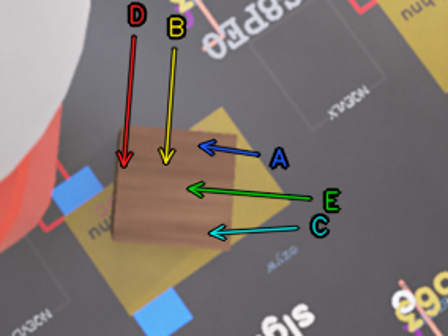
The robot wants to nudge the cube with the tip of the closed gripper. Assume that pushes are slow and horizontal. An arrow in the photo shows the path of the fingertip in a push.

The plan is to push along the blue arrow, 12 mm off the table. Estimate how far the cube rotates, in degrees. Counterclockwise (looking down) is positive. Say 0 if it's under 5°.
15

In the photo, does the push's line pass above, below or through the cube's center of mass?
Above it

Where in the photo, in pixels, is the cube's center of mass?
[167, 187]

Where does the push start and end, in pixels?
From [257, 154] to [200, 145]
